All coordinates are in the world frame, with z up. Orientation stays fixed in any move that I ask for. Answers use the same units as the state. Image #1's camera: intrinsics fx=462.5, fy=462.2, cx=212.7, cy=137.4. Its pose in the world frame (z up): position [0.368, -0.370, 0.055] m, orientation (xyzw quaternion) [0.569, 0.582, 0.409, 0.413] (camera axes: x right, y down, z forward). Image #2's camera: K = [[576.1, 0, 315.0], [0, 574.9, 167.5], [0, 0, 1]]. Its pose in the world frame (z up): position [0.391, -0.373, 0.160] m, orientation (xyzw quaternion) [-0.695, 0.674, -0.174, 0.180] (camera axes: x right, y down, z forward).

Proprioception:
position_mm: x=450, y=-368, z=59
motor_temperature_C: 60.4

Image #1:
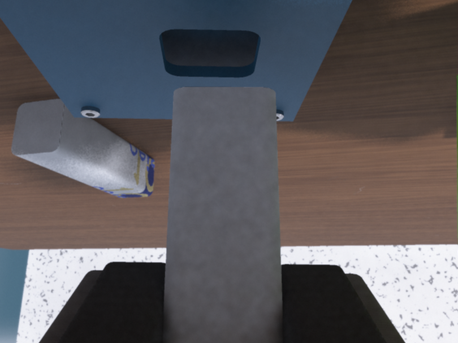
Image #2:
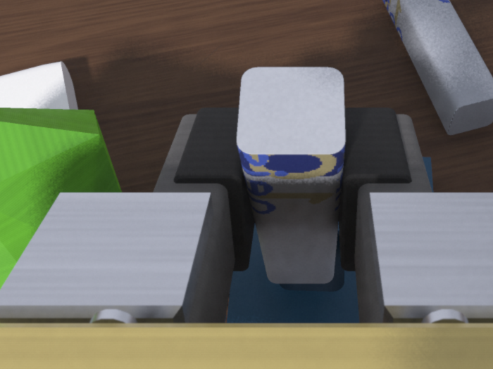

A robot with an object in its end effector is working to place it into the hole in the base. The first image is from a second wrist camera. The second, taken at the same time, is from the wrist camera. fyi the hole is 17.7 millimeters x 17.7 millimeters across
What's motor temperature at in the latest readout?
60.4 C

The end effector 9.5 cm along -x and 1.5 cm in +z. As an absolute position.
x=355, y=-368, z=74

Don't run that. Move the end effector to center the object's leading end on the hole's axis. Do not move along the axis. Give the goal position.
x=452, y=-371, z=59
